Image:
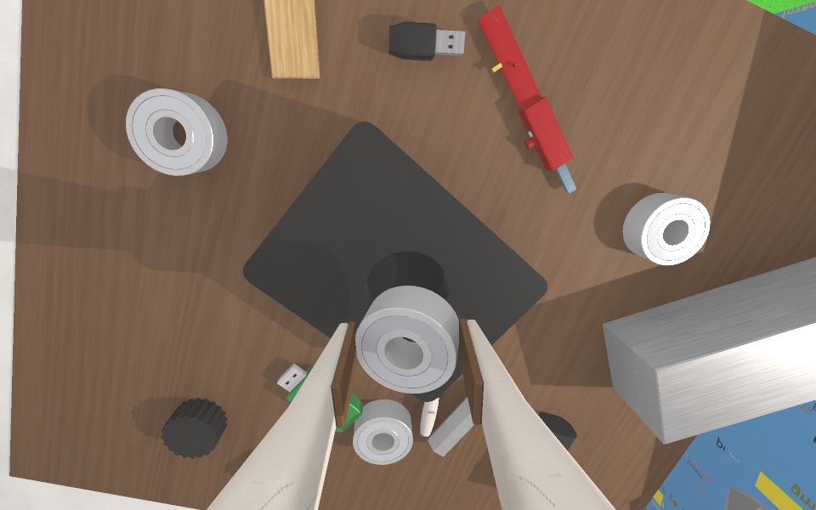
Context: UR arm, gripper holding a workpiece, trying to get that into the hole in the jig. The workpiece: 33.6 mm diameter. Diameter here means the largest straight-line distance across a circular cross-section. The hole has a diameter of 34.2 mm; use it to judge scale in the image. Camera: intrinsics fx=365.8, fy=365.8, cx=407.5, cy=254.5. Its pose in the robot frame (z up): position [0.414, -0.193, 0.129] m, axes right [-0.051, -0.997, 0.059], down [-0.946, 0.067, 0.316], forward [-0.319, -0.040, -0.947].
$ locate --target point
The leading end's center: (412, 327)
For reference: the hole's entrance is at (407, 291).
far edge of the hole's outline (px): (412, 327)
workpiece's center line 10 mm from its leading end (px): (406, 344)
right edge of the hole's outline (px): (448, 285)
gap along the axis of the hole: 22 mm
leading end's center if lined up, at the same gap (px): (410, 316)
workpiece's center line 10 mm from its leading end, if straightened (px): (415, 342)
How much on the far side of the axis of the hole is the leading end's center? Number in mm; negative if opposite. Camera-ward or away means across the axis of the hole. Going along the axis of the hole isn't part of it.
+4
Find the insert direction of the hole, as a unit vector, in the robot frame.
[0.00, 0.00, -1.00]
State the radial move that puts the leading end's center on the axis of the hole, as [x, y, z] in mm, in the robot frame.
[4.3, 0.5, 0.0]
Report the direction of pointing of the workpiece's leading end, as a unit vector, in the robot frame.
[0.08, -0.27, -0.96]
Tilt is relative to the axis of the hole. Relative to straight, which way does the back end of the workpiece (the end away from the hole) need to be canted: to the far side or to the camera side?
Camera side
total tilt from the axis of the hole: 17 degrees
